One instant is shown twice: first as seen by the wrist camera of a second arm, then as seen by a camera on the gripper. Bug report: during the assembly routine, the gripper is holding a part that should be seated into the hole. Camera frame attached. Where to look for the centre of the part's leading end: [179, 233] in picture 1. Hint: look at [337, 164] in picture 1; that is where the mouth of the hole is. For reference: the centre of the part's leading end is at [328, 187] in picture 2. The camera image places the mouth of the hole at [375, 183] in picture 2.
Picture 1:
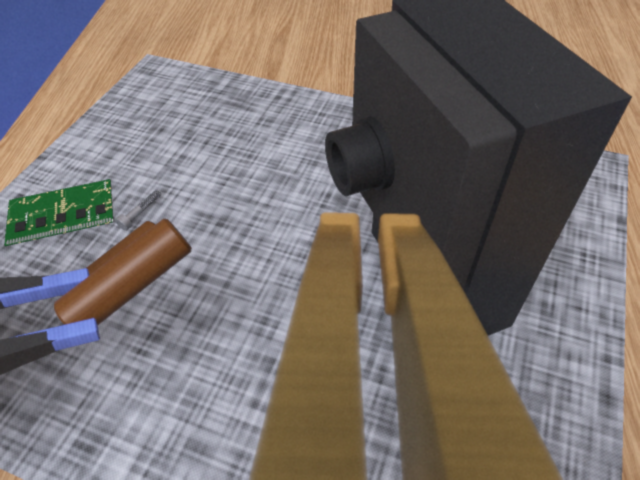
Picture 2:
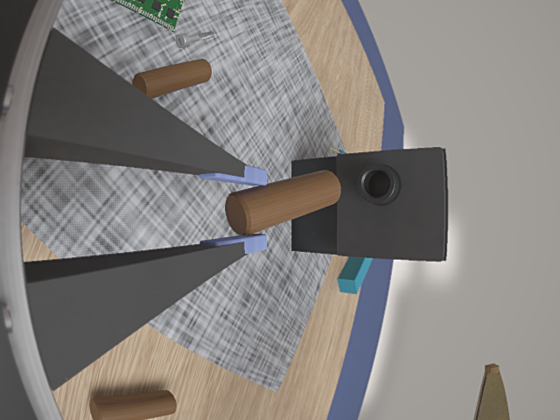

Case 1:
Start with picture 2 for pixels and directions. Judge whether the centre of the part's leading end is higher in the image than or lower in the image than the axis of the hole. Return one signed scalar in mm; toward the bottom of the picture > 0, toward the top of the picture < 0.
+10.0

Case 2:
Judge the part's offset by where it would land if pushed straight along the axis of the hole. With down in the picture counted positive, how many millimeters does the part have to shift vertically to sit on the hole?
-10.0 mm

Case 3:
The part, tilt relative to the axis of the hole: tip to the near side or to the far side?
near side

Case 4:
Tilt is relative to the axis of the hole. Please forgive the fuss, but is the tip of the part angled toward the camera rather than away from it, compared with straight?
Yes

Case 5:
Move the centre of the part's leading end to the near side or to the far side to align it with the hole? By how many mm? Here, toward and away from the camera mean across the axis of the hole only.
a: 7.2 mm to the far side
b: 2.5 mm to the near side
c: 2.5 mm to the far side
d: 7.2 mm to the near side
b

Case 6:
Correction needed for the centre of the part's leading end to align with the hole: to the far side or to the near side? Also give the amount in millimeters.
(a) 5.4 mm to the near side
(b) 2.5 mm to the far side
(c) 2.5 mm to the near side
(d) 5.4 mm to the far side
c

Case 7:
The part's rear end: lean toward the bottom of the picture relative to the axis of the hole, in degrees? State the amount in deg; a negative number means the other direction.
+18.0

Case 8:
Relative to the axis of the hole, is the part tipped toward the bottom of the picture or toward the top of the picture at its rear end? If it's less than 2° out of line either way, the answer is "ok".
down
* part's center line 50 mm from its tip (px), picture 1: [88, 304]
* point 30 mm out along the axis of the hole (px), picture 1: [279, 181]
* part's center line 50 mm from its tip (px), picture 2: [255, 209]
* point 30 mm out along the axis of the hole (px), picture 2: [364, 179]
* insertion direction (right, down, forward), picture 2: [0.57, 0.00, 0.82]
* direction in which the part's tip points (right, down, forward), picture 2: [0.75, -0.25, 0.61]
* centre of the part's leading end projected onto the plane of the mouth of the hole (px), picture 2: [369, 194]
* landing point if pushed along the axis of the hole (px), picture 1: [344, 184]

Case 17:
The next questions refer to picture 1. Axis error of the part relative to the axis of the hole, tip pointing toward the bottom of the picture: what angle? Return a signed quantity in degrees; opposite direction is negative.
-21.5
